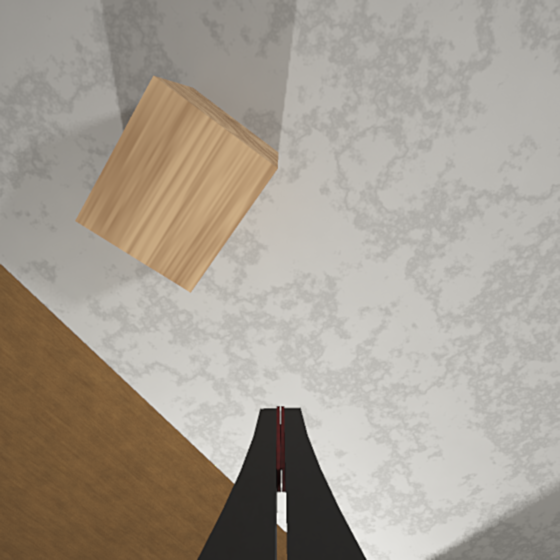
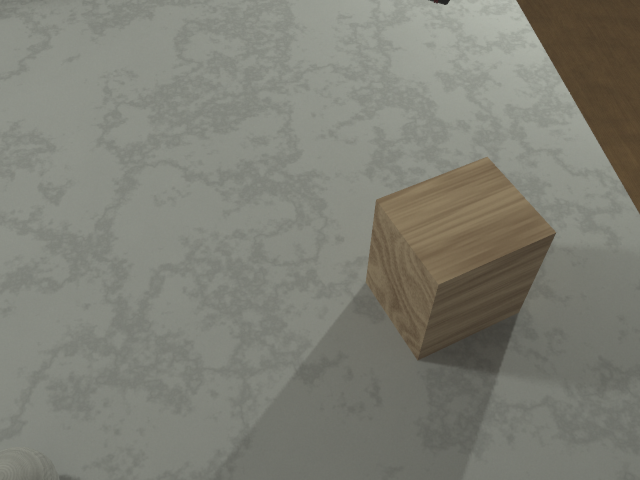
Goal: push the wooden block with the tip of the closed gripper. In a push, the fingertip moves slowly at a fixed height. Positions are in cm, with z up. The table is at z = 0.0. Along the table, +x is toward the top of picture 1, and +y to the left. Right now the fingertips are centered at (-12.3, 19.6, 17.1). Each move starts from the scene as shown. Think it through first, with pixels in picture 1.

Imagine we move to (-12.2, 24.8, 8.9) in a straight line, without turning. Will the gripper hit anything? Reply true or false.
Path of the gripper's tip: (280, 417) to (173, 297)
Height above the table: 17.1 cm to 8.9 cm
Nothing is in the way.
Answer: false

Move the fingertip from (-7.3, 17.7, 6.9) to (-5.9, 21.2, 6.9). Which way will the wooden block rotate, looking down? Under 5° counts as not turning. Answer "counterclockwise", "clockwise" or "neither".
Center of mass: (191, 181)
Path: (318, 187) to (247, 158)
Looking along the push, its line passes 2.6 cm right of the center of mass.
Pushing on the right turns it counterclockwise.
Answer: counterclockwise

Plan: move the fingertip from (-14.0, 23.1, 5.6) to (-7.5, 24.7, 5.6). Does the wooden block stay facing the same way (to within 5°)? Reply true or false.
Center of mass: (191, 181)
Path: (220, 300) to (182, 188)
Looking along the push, its line passes 0.2 cm left of the center of mass.
The fingertip meets that side 40° from head-on, so it slides along it, and the force ends up left of the center of mass.
That turns it clockwise.
Answer: false

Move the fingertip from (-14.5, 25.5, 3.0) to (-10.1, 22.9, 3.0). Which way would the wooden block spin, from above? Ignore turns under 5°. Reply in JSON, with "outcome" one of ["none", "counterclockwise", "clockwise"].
Center of mass: (191, 181)
Path: (188, 290) to (225, 223)
Looking along the push, its line passes 2.7 cm right of the center of mass.
Pushing on the right turns it counterclockwise.
Answer: {"outcome": "counterclockwise"}

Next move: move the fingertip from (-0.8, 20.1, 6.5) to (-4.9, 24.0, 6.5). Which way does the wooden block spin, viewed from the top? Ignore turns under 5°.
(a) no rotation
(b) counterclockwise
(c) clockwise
Center of mass: (191, 181)
Path: (269, 34) to (187, 135)
Looking along the push, its line passes 1.4 cm right of the center of mass.
Pushing on the right turns it counterclockwise.
Answer: b
